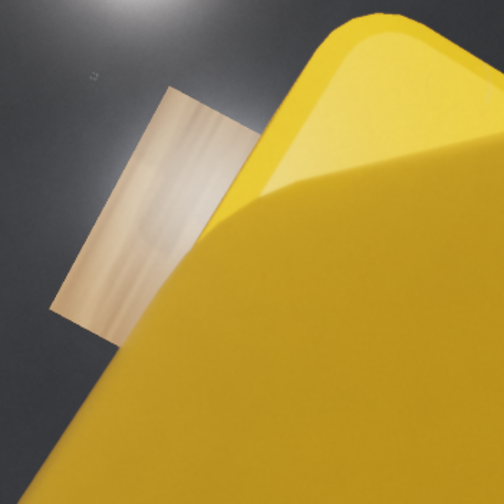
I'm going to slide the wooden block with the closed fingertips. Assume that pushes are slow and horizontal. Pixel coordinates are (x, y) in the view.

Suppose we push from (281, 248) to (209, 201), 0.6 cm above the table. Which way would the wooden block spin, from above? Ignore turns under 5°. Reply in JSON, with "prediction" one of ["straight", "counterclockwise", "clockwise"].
{"prediction": "counterclockwise"}
